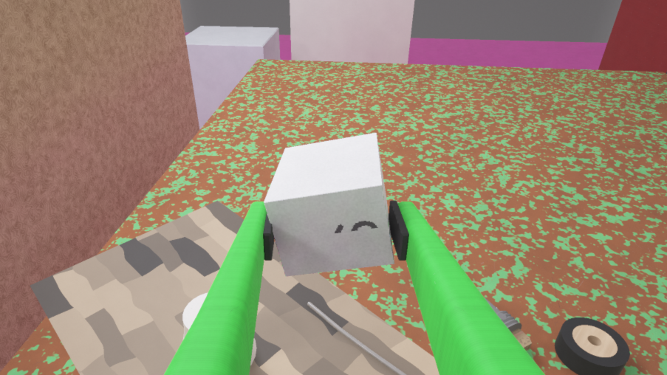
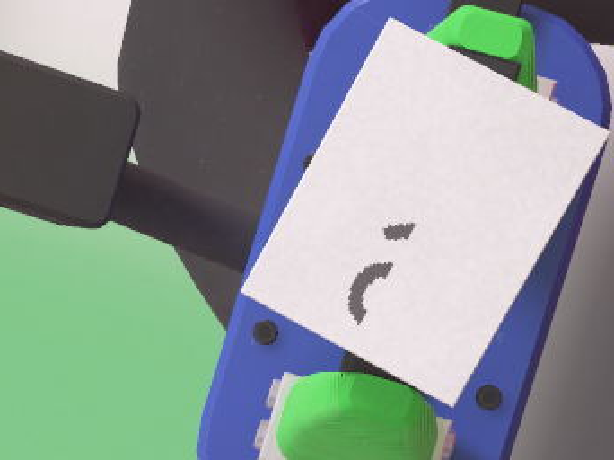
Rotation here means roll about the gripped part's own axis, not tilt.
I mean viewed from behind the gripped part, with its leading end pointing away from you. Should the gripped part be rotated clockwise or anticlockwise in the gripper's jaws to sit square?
Clockwise
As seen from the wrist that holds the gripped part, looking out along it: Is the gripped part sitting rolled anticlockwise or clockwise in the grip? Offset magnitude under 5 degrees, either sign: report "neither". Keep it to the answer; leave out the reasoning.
Anticlockwise
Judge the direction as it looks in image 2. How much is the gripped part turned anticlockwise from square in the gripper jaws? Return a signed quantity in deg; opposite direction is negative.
-12
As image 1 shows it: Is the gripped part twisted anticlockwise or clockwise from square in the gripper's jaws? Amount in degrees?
12 degrees anticlockwise
